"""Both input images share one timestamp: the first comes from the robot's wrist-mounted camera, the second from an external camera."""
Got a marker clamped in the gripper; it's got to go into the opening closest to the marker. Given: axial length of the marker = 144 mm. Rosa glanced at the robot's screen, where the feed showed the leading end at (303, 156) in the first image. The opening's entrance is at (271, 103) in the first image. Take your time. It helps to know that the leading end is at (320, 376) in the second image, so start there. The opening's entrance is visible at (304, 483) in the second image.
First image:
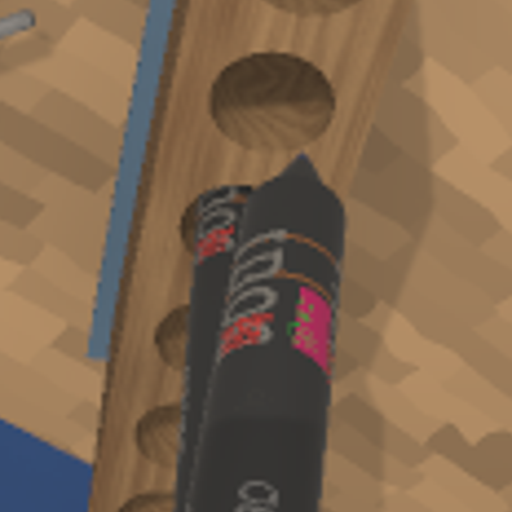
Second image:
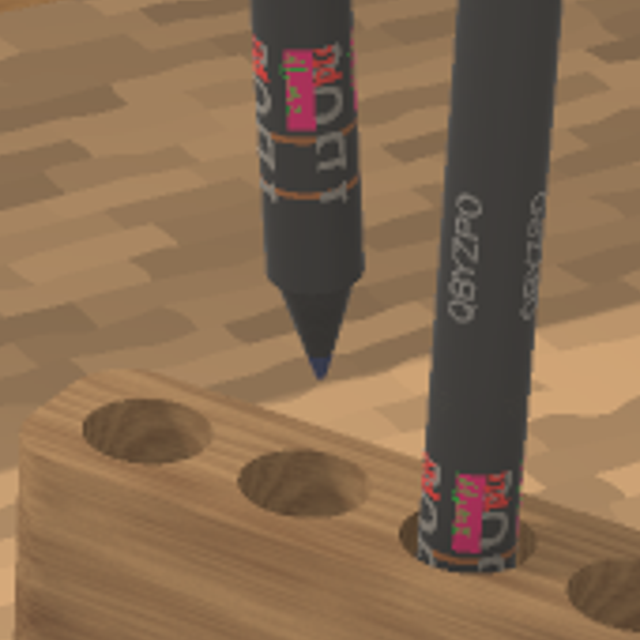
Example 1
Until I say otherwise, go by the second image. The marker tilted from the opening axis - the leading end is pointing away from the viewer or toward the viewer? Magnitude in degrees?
Away, 3°
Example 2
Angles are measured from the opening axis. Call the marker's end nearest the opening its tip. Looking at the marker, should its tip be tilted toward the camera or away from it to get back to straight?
toward
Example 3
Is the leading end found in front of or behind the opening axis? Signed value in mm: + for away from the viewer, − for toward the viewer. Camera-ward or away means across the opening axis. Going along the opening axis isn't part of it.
+4.4
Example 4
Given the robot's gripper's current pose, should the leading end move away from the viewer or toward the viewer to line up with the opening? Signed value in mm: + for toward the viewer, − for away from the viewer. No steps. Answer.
+4.4
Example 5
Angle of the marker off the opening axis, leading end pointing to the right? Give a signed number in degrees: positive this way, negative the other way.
+6
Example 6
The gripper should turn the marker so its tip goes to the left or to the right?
So the tip goes to the left.
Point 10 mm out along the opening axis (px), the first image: (271, 137)
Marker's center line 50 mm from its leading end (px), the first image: (274, 357)
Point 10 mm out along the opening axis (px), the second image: (308, 422)
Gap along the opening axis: 15.1 mm
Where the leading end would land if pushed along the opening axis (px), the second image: (315, 468)
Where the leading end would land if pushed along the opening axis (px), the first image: (302, 105)
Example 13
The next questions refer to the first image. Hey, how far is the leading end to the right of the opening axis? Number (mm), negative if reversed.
+4.6
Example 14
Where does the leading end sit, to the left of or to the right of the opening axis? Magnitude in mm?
Right, 4.6 mm
